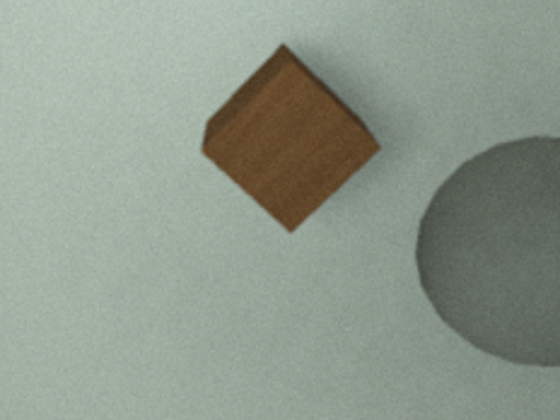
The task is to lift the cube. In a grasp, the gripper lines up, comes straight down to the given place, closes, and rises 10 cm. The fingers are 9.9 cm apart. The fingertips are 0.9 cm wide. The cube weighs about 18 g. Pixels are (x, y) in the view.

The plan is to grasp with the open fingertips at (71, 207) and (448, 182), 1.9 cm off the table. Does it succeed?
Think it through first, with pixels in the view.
Way in: clear.
The fingers overlap it by 1.2 cm from their tips.
They meet a corner or a slope.
That's too steep for friction to hold.
Answer: No
